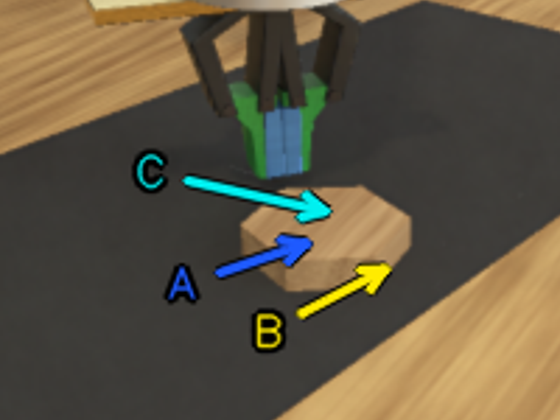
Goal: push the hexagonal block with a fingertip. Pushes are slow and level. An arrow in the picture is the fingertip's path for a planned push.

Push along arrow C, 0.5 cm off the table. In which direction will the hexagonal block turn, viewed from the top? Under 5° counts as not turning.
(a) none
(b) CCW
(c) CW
c
